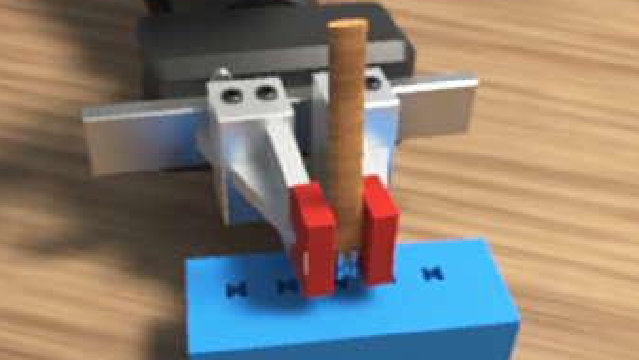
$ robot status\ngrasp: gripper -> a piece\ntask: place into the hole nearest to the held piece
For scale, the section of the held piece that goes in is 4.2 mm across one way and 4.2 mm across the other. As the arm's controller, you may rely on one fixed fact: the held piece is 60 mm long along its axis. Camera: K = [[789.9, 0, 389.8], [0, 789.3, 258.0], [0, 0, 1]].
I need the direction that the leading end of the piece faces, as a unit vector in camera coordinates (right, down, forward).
[-0.05, 0.74, 0.68]

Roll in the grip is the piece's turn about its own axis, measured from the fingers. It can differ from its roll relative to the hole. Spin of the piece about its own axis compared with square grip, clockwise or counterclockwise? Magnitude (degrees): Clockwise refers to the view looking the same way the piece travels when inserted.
Can't tell exactly from this view: probably between 5° clockwise and 31° counterclockwise. A closer look or another angle would help.

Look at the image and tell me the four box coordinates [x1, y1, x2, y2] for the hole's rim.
[325, 274, 348, 289]

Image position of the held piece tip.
(344, 272)

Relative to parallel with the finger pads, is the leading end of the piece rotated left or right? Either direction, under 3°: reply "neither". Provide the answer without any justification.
neither

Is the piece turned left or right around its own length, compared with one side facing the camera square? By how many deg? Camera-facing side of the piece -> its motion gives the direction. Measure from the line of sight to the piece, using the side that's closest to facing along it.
Hard to tell from this view: probably between 7° right and 43° right. A closer look or another angle would help.

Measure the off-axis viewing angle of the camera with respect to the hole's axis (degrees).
47

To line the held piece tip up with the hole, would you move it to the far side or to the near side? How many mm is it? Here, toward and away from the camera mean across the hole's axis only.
3.6 mm to the far side

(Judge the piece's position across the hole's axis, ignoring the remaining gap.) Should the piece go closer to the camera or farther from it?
Farther

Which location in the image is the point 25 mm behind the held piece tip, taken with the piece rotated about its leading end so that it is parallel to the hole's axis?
(349, 181)

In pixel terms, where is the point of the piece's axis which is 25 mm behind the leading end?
(345, 182)

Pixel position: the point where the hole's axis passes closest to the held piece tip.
(337, 261)

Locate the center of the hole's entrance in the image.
(336, 282)

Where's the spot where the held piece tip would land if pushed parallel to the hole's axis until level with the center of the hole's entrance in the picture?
(343, 293)

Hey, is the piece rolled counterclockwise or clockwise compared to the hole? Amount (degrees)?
Can't tell exactly from this view: somewhere between 24° clockwise and 12° counterclockwise. A closer look or another angle would help.

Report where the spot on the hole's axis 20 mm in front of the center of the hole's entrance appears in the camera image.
(340, 214)
